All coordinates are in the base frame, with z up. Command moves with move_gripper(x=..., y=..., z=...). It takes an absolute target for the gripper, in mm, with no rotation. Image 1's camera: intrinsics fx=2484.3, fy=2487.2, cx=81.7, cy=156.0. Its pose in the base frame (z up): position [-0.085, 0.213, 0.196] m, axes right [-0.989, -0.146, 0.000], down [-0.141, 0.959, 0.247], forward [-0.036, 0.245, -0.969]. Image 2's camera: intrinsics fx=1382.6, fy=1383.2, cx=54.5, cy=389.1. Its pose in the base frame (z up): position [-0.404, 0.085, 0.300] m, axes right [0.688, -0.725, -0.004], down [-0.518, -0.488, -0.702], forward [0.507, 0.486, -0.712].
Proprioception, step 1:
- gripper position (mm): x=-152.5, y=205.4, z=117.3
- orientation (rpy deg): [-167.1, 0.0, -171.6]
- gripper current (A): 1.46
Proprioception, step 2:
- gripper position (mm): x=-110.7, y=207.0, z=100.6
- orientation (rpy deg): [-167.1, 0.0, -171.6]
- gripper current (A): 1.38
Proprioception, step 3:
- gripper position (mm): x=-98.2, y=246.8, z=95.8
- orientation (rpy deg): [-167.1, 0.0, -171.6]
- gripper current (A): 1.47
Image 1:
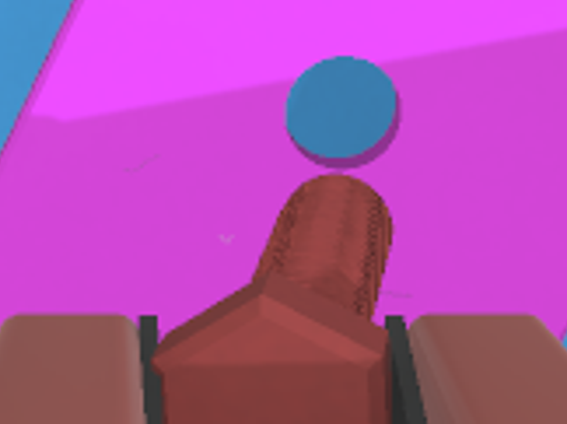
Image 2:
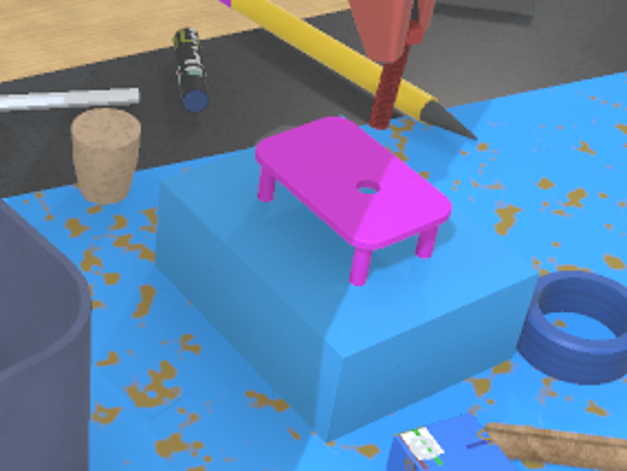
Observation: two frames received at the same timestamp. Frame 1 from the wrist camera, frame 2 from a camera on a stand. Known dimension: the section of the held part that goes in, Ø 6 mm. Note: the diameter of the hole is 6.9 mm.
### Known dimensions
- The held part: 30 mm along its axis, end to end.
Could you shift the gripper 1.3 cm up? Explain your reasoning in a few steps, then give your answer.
Now at x=-98.2, y=246.8, z=95.8
Move by x=0.0, y=0.0, z=13.0
x: -98.2 + 0.0 = -98.2
y: 246.8 + 0.0 = 246.8
z: 95.8 + 13.0 = 108.8
Answer: move_gripper(x=-98.2, y=246.8, z=108.8)
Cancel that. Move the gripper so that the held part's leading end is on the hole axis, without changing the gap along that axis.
move_gripper(x=-100.3, y=245.1, z=95.8)
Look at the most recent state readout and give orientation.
[-167.1, 0.0, -171.6]
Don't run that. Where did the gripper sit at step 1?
x=-152.5, y=205.4, z=117.3
